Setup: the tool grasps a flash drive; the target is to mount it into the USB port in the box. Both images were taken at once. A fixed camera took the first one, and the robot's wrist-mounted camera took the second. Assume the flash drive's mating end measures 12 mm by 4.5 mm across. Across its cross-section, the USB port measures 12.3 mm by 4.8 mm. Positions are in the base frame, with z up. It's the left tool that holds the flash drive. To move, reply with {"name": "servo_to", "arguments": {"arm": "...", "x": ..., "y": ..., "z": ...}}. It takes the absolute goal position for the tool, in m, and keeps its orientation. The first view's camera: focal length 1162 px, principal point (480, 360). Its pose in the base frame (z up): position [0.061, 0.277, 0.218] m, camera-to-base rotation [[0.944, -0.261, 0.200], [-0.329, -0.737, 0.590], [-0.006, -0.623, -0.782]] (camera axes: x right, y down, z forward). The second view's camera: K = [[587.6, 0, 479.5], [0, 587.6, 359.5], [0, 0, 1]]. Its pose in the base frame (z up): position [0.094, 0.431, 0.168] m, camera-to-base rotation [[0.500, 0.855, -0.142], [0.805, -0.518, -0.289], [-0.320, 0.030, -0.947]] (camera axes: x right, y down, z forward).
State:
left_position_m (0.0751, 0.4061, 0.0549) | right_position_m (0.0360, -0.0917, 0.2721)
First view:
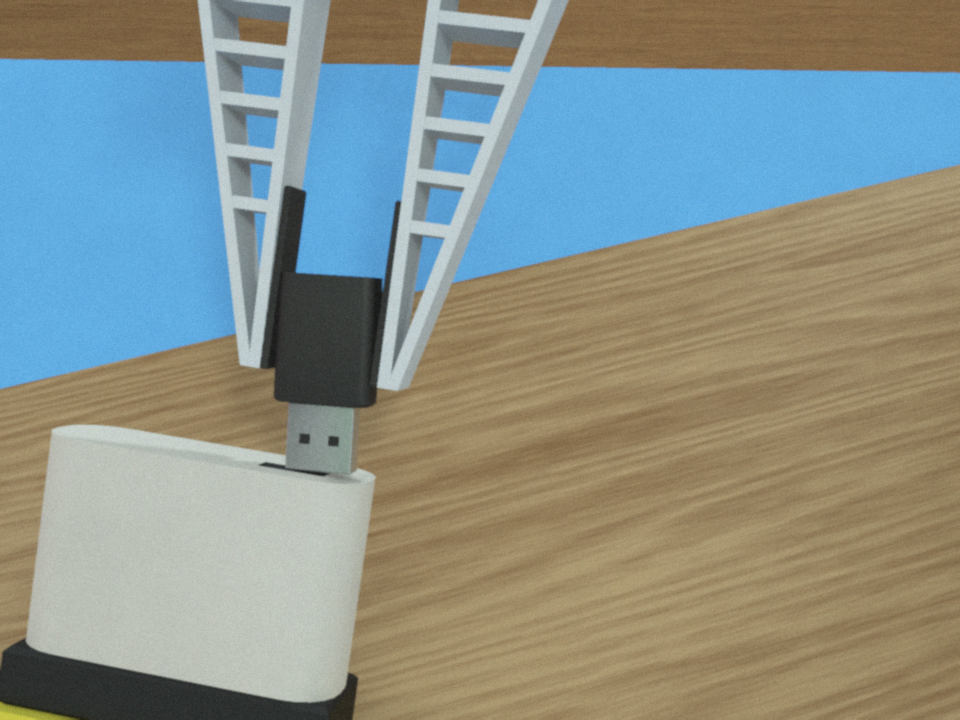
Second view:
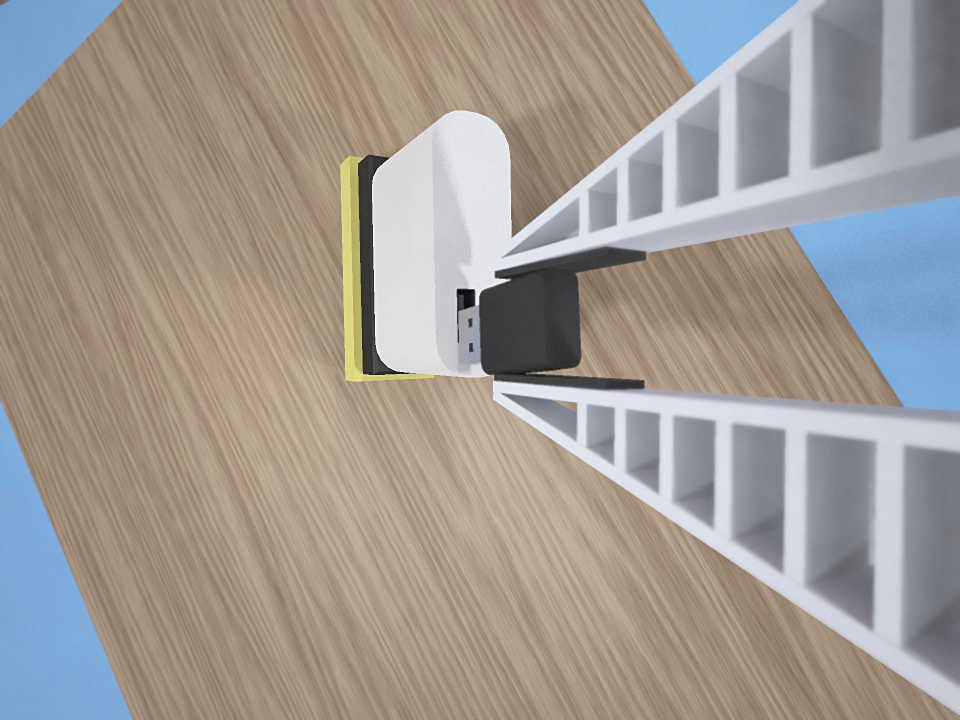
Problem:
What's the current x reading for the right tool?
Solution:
0.0360
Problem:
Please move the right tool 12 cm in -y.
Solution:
{"name": "servo_to", "arguments": {"arm": "right", "x": 0.0360, "y": -0.2117, "z": 0.2721}}
